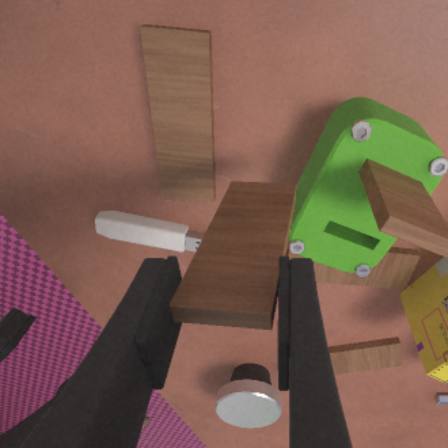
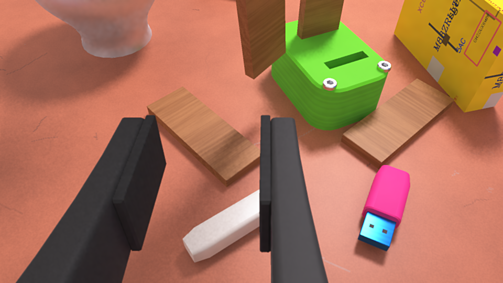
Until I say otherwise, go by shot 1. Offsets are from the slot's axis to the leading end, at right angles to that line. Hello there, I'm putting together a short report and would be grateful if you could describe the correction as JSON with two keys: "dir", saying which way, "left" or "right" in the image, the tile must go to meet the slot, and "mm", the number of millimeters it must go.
{"dir": "right", "mm": 31.8}

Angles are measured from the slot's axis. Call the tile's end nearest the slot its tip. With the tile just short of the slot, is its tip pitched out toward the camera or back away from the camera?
Back away from the camera

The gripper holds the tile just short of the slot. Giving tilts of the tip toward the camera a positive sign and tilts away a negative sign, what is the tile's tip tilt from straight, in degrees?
-2°

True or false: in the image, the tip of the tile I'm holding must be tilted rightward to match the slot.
False

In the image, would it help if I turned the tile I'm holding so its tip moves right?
No

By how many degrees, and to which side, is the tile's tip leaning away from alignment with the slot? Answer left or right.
6 degrees, right

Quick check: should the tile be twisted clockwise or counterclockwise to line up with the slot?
clockwise

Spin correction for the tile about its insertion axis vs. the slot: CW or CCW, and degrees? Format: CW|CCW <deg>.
CW 23

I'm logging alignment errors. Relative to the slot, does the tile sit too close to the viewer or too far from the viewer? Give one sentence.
It sits too close to the viewer.

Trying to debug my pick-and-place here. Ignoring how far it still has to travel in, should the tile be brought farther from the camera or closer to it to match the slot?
Farther
